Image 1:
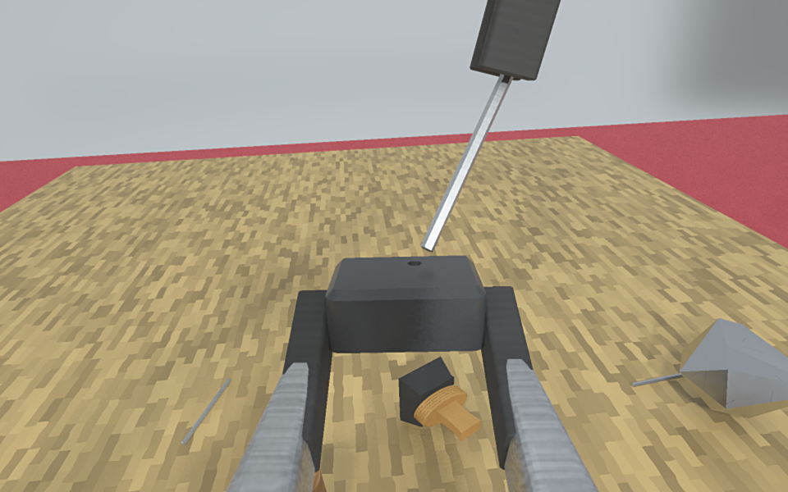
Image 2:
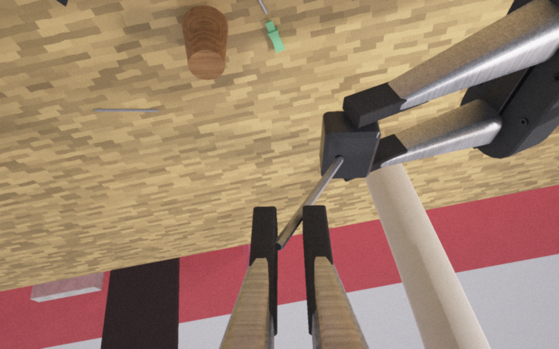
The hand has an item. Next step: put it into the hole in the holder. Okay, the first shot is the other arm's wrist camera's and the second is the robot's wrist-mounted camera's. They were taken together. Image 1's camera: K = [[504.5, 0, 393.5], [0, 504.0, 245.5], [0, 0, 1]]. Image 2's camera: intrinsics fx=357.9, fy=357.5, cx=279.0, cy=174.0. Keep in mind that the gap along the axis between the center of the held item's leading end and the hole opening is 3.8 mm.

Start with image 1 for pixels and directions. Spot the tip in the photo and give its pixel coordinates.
(426, 249)

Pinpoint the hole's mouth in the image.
(414, 263)

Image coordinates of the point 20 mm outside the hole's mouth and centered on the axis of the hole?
(413, 190)

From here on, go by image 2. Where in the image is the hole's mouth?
(338, 157)

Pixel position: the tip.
(340, 159)

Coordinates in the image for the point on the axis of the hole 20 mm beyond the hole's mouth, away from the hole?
(342, 190)

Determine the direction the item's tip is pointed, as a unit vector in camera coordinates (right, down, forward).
[0.42, -0.43, 0.80]

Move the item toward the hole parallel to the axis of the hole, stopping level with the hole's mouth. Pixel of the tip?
(339, 153)

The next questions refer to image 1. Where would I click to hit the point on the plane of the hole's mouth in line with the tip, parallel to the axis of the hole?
(426, 263)

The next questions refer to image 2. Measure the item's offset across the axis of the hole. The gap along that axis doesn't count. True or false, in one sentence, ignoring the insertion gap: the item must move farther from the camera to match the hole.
True, it must move farther from the camera.

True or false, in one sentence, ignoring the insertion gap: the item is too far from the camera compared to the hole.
False, it is not too far from the camera.

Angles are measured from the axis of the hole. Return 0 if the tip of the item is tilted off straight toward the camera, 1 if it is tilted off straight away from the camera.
1

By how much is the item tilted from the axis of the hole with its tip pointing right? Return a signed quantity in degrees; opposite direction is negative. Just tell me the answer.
19

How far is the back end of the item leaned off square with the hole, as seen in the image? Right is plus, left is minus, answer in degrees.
-19°

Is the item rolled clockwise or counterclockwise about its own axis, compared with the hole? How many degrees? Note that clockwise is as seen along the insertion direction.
Hard to tell from this view: somewhere between 17° clockwise and 14° counterclockwise. I'd look again from closer, or from another side.

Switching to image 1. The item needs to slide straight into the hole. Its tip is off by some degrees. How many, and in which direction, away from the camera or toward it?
28 degrees, toward the camera.

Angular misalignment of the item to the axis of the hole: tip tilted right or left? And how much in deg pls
25° left
